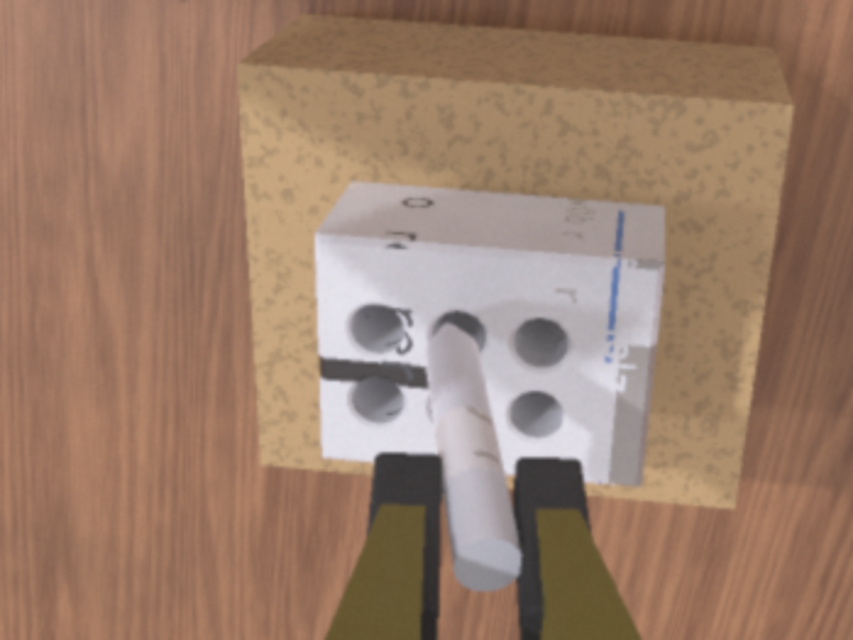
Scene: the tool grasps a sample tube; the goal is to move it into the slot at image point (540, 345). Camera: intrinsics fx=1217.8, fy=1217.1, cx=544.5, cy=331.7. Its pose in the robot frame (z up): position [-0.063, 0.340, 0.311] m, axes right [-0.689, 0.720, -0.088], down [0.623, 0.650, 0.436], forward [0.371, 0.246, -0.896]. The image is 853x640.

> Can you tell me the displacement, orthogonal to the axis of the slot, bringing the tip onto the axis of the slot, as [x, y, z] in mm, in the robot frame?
[-7.2, 14.6, 0.0]
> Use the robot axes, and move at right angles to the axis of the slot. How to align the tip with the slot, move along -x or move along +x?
-x
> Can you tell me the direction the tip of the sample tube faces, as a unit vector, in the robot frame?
[0.10, -0.24, -0.97]
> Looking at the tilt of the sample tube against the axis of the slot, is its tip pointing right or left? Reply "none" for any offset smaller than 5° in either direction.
left
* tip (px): [447, 329]
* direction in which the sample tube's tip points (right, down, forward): [-0.15, -0.51, 0.84]
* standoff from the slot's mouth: 5.1 mm
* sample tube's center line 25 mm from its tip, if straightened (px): [421, 399]
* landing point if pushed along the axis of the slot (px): [452, 316]
